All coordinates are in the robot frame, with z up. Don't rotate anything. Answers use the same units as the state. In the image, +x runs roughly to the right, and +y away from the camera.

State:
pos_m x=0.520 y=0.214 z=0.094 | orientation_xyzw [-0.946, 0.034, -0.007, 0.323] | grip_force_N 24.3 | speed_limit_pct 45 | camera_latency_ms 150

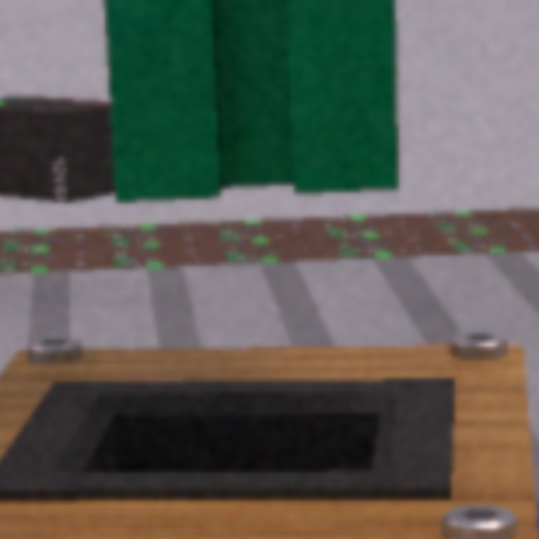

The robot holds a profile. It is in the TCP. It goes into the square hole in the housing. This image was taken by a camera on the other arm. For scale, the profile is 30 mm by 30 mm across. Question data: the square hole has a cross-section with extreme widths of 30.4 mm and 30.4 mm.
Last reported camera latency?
150 ms
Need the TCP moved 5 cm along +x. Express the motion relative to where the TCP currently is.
x=0.050 y=0.000 z=0.000
